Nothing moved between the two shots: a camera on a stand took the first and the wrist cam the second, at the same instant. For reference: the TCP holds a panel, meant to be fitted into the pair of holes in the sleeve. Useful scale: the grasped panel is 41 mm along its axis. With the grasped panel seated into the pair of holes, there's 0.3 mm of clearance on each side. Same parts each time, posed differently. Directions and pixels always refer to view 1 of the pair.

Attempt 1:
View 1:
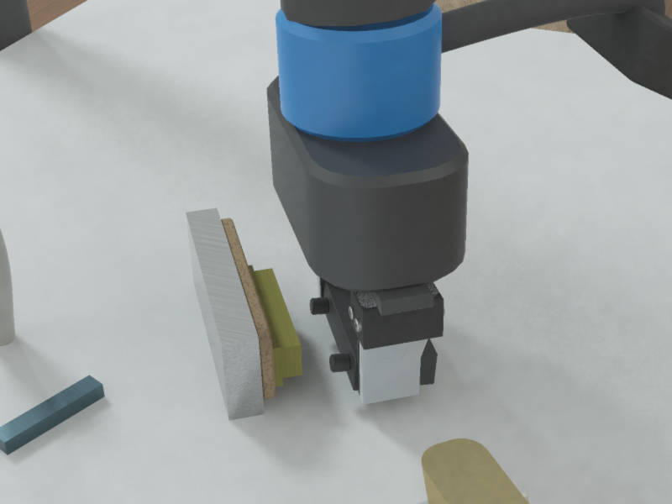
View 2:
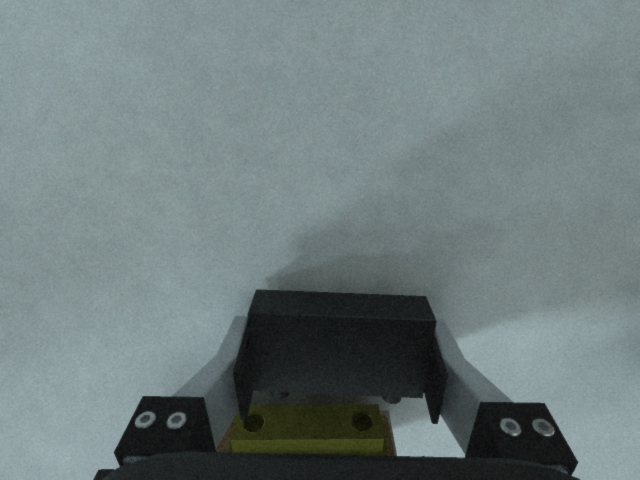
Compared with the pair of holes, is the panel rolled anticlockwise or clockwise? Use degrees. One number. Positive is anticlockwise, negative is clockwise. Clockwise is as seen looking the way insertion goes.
-2
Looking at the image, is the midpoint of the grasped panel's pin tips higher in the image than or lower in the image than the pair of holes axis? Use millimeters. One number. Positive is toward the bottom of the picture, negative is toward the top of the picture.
8.4
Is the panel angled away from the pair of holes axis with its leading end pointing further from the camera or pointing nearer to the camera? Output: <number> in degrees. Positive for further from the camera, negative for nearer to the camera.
-1
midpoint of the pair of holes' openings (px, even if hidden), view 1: (286, 319)

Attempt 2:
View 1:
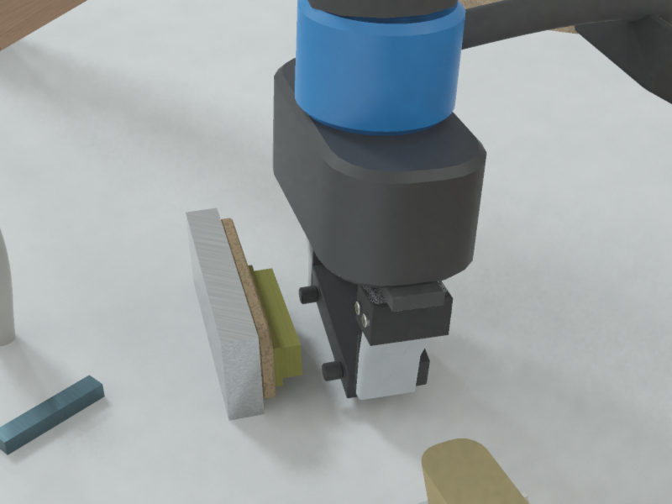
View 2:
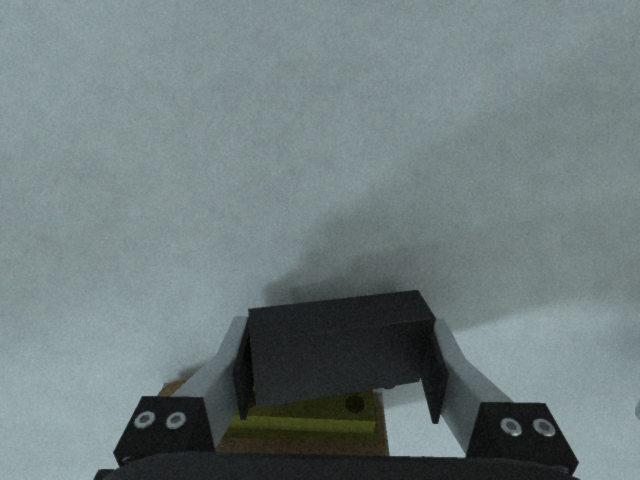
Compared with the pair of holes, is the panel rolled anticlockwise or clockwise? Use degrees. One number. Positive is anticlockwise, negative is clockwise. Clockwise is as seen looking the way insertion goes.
13
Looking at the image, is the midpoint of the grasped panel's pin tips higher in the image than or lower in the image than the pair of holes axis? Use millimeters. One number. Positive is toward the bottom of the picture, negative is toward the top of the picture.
7.4
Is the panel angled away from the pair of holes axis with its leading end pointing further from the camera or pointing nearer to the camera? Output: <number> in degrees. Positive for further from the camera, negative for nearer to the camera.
0
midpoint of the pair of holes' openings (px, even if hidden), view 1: (286, 319)

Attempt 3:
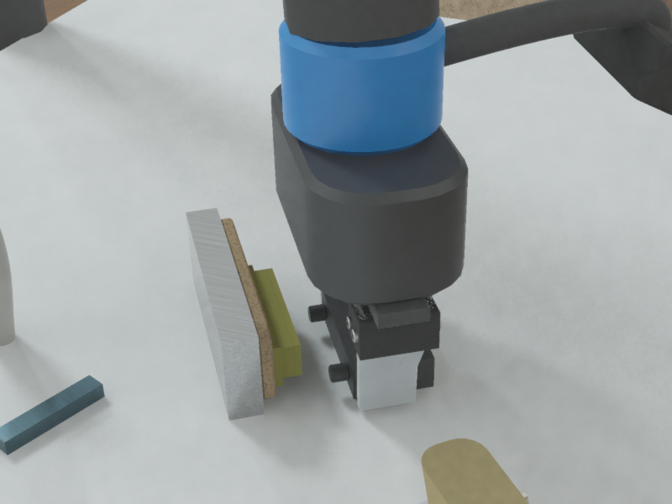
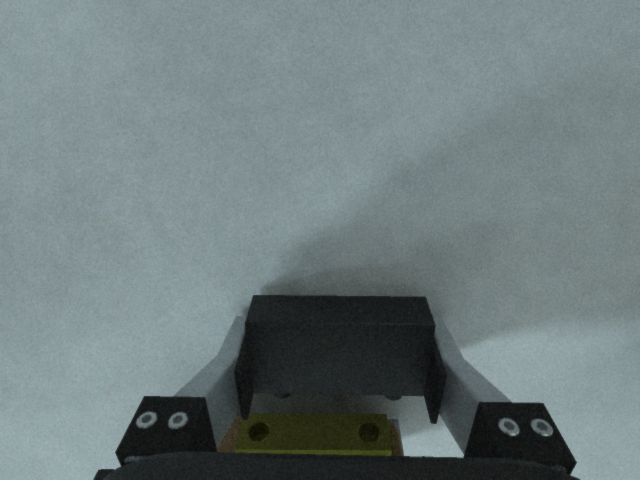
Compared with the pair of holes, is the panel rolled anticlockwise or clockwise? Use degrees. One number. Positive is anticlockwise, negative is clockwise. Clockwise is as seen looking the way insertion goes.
0
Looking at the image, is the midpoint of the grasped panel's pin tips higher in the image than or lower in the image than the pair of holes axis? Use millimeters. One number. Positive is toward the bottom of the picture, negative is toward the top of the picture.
12.1
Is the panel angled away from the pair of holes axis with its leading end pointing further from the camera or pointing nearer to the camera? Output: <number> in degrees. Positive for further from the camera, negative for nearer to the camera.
1
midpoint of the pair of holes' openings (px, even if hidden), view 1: (286, 319)

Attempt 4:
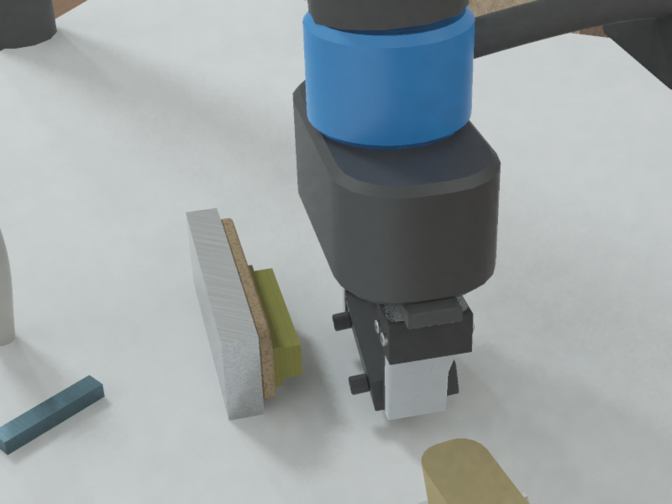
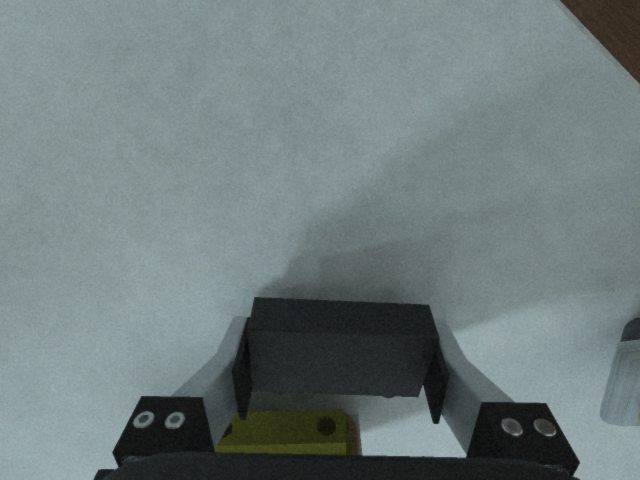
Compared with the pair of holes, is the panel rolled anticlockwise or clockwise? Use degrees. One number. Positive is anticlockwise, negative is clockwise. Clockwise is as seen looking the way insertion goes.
0
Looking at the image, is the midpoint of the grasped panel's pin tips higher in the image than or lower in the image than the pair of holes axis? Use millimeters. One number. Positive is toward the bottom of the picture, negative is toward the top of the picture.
17.6
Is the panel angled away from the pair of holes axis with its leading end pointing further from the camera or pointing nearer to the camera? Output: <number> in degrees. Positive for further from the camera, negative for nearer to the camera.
8
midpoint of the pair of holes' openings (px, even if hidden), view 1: (286, 319)

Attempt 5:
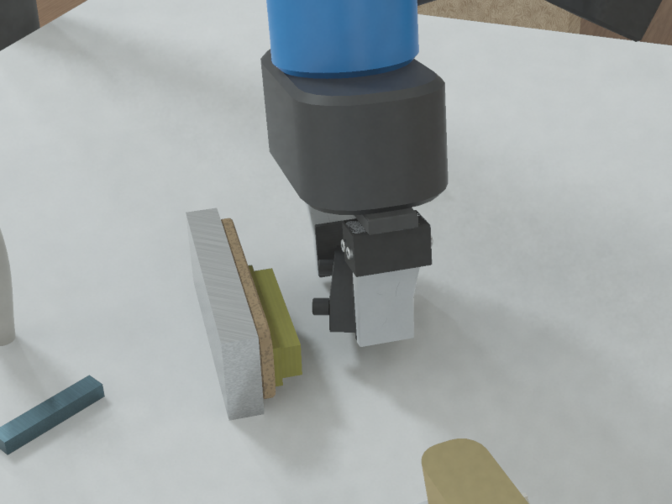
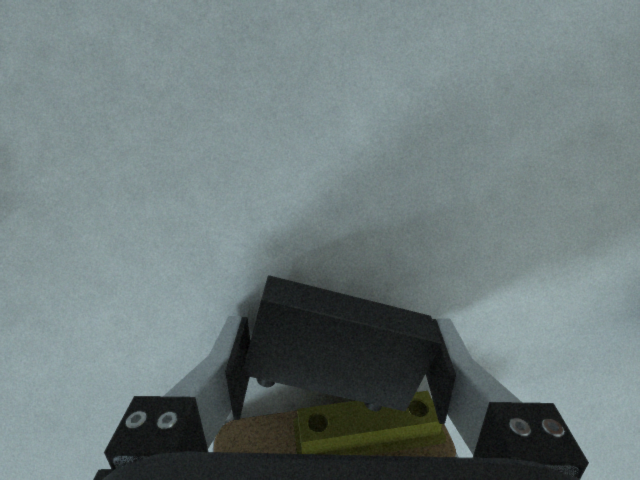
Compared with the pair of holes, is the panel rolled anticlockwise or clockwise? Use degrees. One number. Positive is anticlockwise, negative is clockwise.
-11
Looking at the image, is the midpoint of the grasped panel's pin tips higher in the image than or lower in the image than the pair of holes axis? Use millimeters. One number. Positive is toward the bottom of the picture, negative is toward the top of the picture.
-11.8
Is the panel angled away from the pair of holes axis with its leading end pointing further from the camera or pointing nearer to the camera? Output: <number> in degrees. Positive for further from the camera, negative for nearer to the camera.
13
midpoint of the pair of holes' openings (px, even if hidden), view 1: (286, 319)
